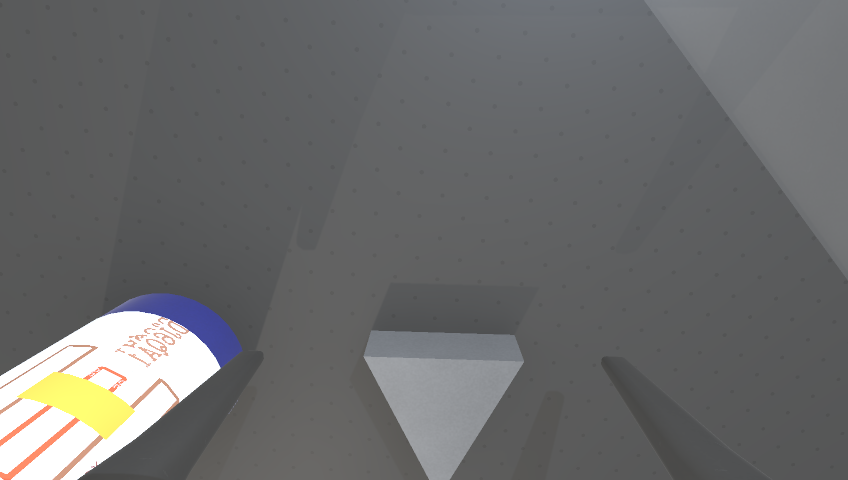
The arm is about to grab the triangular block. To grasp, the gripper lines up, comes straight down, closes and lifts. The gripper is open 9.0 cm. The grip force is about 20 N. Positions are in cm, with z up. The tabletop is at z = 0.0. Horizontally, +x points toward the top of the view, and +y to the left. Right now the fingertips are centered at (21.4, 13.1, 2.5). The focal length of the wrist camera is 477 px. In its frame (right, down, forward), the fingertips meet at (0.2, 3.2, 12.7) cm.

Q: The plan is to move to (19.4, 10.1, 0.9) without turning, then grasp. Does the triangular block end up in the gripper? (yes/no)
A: yes
